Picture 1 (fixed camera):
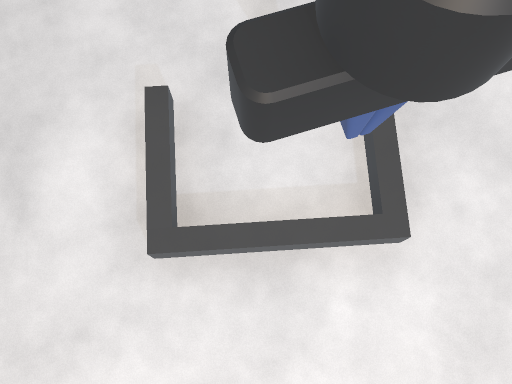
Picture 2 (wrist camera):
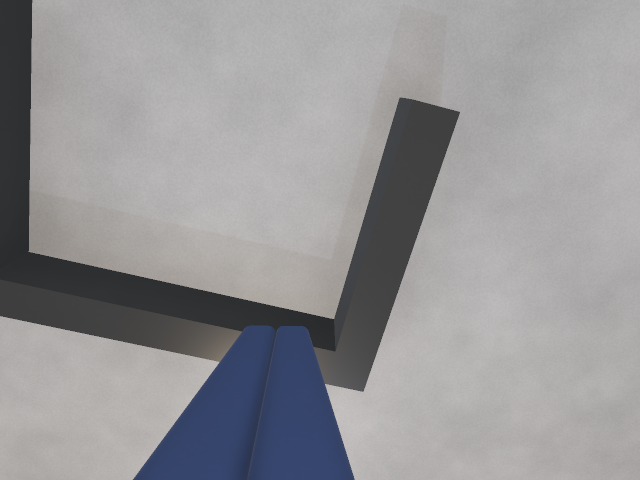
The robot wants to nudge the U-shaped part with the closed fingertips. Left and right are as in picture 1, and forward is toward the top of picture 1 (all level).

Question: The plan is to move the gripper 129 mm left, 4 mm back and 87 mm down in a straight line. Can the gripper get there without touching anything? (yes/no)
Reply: no
